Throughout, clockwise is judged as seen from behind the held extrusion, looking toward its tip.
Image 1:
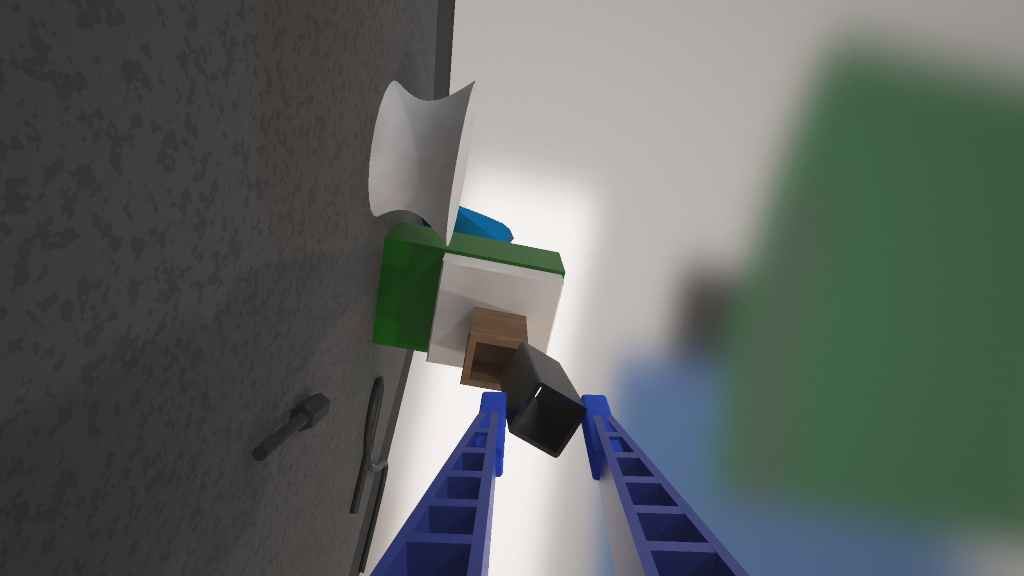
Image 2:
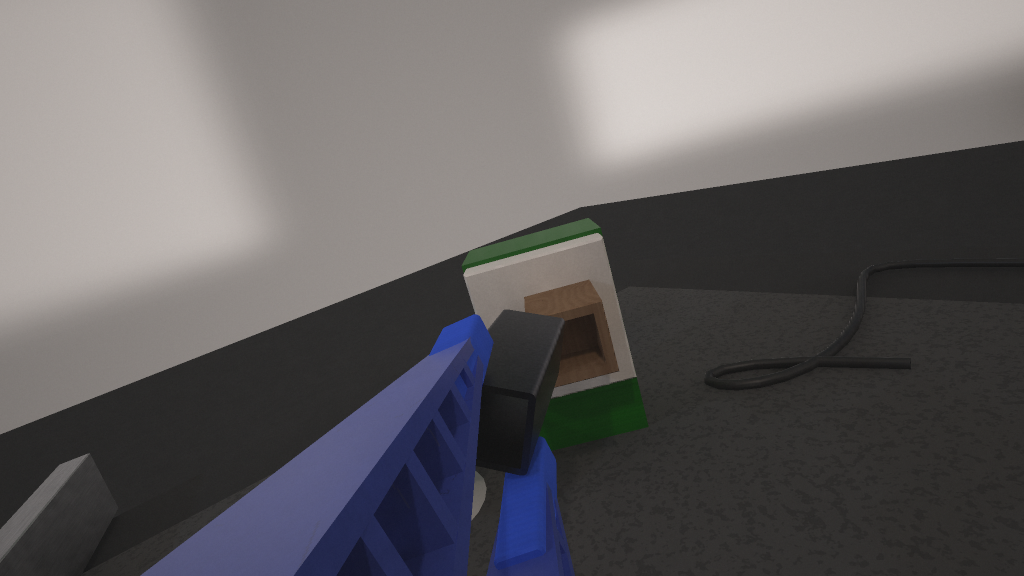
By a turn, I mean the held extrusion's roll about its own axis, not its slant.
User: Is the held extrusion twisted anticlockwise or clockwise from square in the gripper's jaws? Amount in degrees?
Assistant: clockwise, 31°
